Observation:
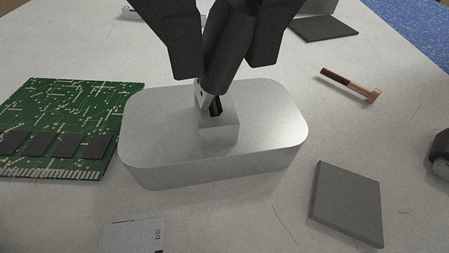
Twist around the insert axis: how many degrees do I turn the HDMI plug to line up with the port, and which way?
5.9°, clockwise
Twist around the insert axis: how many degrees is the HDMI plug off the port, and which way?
5.9°, counterclockwise
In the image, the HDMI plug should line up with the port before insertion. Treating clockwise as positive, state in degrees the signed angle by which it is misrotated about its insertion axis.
-5.9°
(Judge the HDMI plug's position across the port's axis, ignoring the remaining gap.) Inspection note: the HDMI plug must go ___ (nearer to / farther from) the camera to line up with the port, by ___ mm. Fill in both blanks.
Nearer to, 1.2 mm
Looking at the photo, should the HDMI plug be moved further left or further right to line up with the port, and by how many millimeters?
Further right, 4.5 mm
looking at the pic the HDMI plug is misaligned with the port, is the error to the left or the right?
to the left
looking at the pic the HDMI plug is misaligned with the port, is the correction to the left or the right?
to the right
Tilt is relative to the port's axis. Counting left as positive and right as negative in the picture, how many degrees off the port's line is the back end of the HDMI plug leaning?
-19.4°
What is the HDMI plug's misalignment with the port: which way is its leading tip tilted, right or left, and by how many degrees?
Left, 19.4 degrees
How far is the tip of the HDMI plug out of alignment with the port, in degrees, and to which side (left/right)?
19.4 degrees, left
